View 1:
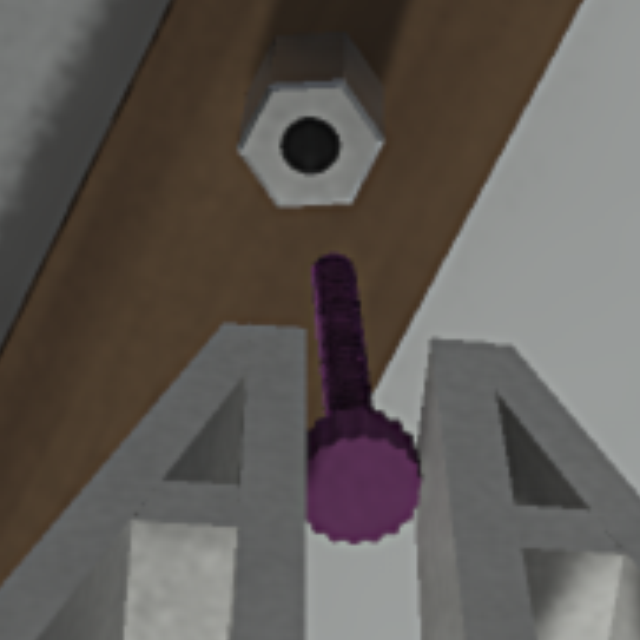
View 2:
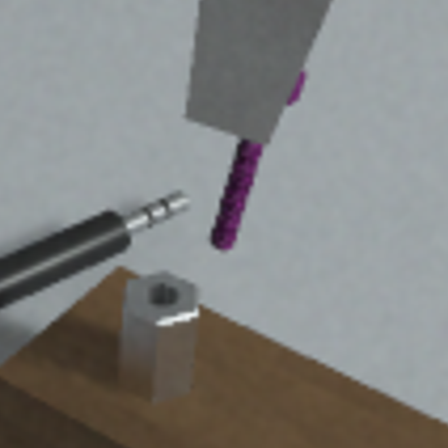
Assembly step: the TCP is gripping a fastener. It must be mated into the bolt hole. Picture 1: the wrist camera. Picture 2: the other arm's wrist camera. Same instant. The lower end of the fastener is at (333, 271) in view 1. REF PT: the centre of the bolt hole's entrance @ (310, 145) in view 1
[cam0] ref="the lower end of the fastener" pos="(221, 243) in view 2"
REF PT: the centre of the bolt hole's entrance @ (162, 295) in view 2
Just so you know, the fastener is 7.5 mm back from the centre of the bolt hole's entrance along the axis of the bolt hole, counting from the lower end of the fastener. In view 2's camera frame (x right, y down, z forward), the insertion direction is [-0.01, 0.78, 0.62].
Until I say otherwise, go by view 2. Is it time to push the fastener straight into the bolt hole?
Not yet. Tilt the fastener's back end 9 degrees left and 4 degrees to the near side, pivoting on its tip. Shift the fastener 6.3 mm left and 1.2 mm to the near side. Then push it straight in.
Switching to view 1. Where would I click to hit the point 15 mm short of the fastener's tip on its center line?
(348, 401)
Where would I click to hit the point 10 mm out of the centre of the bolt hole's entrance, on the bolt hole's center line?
(306, 194)
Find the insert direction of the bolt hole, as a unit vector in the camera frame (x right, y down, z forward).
[0.00, -0.22, 0.98]
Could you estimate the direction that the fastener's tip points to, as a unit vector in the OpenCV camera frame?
[-0.07, -0.37, 0.93]
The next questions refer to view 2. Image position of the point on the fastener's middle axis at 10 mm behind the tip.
(242, 172)
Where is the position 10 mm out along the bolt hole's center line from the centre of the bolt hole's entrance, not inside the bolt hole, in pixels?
(167, 228)
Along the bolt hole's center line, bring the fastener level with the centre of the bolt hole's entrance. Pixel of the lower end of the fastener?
(215, 293)
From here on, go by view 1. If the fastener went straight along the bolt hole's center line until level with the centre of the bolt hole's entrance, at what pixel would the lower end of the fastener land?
(334, 231)
